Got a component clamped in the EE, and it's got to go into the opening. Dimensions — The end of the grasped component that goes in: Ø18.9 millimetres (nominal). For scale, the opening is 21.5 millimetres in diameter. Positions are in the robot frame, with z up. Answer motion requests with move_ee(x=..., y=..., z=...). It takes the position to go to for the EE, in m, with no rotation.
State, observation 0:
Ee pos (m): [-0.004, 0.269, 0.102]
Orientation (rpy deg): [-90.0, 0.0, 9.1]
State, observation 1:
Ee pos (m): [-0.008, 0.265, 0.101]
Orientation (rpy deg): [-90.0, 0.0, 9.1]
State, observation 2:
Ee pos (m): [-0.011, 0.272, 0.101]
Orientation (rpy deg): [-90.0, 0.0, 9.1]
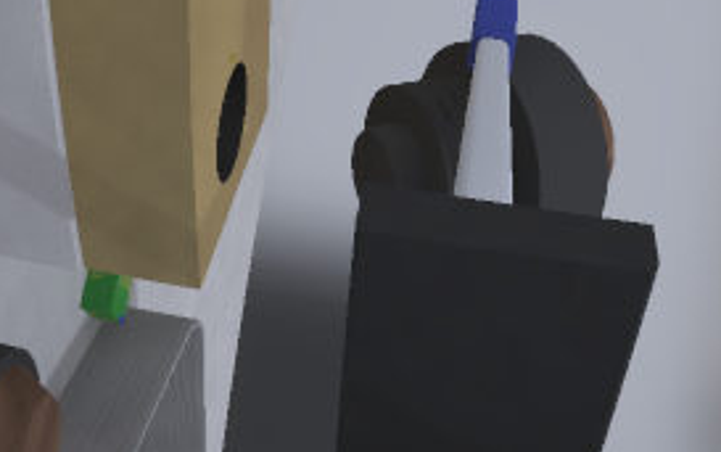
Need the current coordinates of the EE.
[-0.011, 0.272, 0.101]
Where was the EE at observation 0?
[-0.004, 0.269, 0.102]
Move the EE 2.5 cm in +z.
move_ee(x=-0.011, y=0.272, z=0.126)
